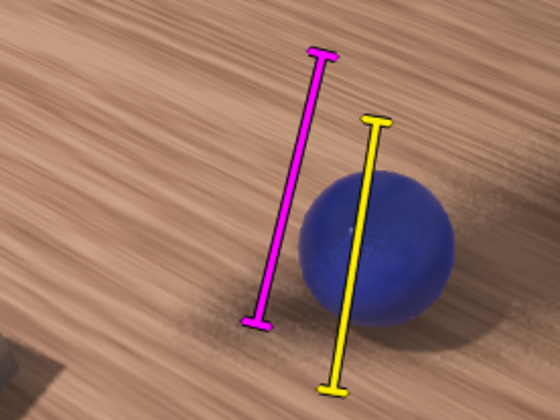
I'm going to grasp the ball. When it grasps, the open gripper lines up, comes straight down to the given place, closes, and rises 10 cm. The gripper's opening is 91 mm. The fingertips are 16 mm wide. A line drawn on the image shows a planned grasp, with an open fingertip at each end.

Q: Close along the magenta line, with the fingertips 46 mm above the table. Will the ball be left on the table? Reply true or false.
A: true
